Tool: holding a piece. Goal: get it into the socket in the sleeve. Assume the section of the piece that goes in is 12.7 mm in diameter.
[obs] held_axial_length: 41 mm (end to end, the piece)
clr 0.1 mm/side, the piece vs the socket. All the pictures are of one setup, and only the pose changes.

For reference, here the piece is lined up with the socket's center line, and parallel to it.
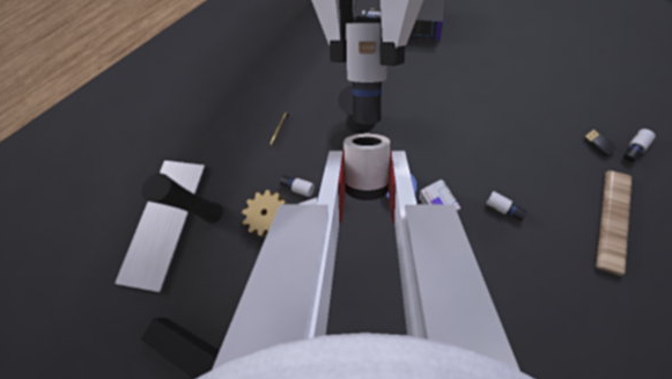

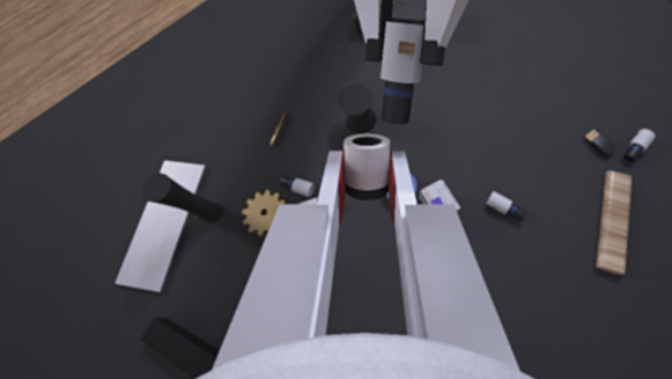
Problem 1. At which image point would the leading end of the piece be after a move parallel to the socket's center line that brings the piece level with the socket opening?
(394, 141)
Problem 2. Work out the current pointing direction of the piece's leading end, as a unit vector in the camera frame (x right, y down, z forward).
[-0.09, 0.94, 0.34]

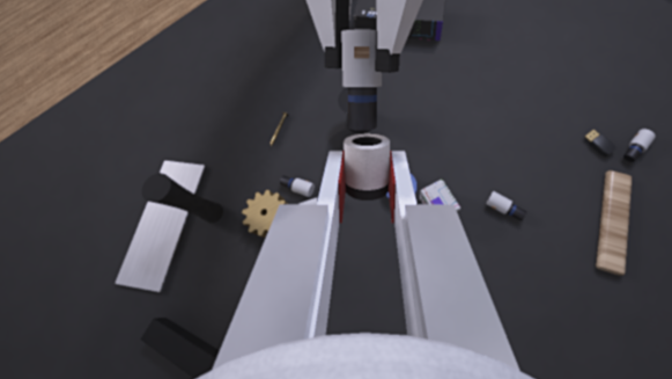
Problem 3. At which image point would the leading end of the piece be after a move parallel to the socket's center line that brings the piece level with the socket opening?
(362, 142)
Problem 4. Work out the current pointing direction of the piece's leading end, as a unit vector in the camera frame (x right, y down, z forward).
[0.01, 0.98, 0.22]

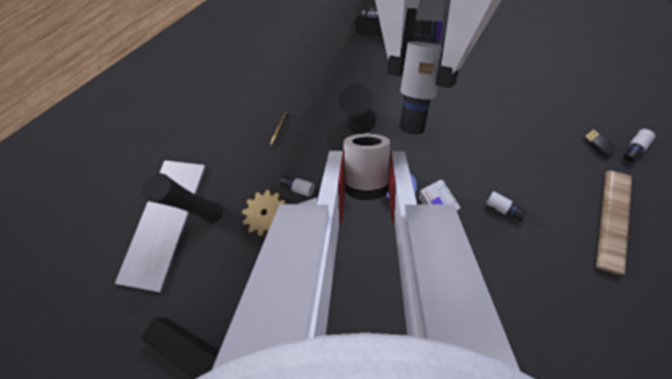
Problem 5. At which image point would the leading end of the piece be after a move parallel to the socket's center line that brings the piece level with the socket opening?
(411, 131)
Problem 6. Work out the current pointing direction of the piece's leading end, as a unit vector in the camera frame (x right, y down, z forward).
[-0.11, 0.91, 0.40]
